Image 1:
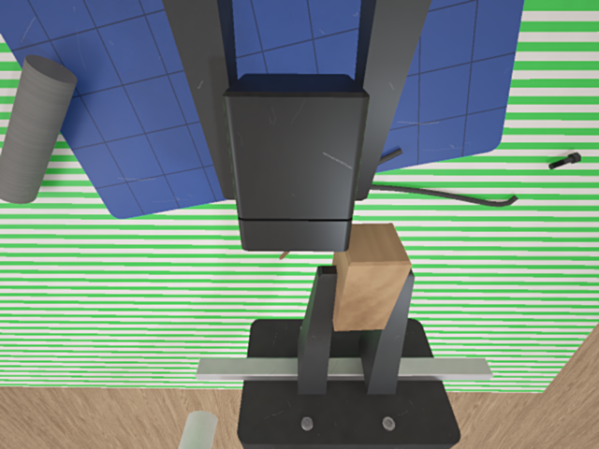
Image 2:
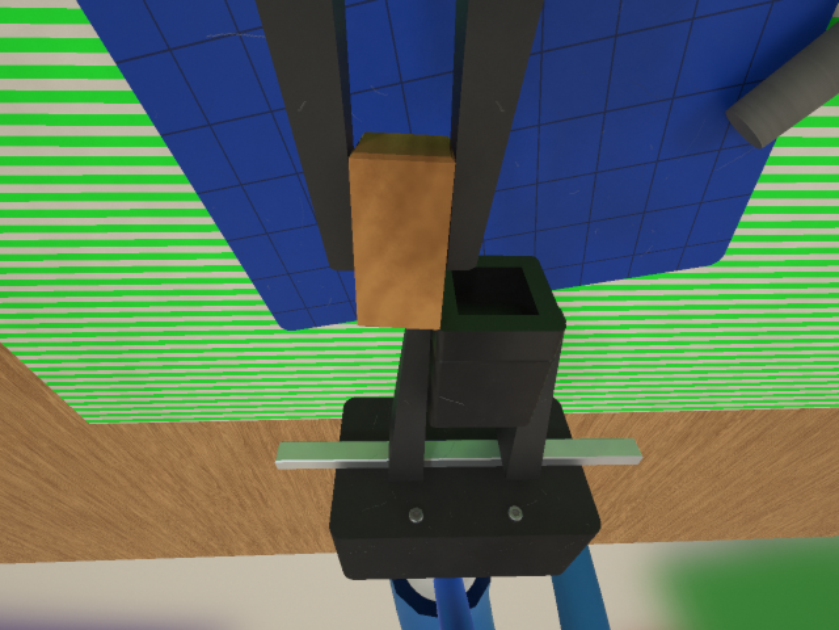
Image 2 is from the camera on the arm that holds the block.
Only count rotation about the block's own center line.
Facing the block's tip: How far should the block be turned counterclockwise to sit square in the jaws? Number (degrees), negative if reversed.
-3
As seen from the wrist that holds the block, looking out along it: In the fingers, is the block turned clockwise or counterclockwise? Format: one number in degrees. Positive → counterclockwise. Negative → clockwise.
-3
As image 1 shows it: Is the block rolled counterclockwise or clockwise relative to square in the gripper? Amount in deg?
3 degrees counterclockwise
